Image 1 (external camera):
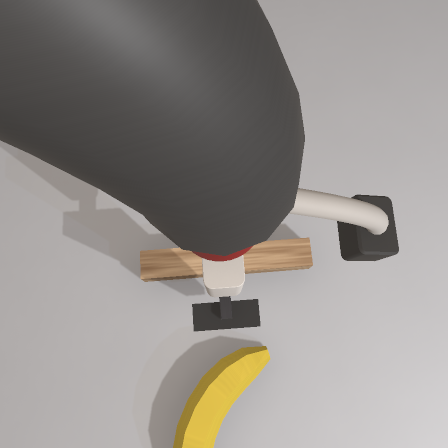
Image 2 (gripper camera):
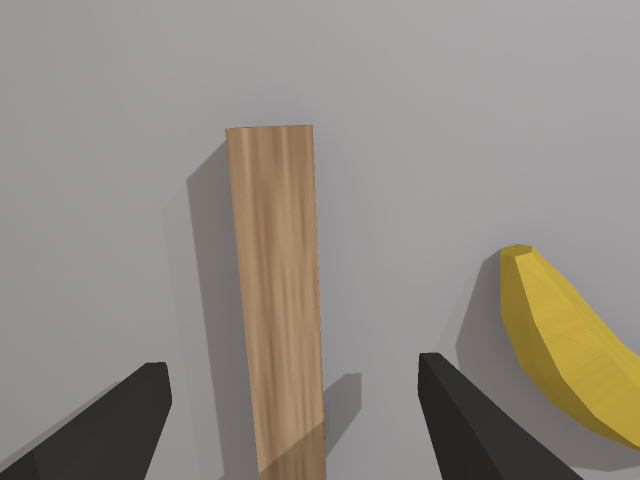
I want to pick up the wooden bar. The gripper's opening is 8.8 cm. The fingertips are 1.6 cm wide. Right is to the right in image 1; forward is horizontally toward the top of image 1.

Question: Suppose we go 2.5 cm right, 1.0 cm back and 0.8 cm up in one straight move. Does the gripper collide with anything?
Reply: No
